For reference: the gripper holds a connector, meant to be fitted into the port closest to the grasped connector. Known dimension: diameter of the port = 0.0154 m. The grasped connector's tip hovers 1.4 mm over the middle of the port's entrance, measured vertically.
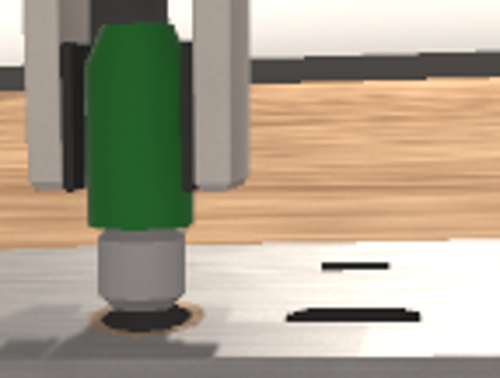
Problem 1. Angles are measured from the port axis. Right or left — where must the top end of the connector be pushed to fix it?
It must be pushed to the left.

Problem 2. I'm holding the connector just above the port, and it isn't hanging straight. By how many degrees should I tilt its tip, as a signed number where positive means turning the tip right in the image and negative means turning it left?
3°

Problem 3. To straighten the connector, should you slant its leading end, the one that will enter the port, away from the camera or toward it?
away
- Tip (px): (142, 306)
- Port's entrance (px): (146, 317)
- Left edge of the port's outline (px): (101, 320)
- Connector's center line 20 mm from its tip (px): (140, 188)
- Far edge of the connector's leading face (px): (141, 301)
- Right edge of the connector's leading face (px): (172, 305)
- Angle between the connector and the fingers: 0°
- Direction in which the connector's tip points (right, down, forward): [0.01, 0.98, 0.21]
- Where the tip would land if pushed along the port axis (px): (142, 313)
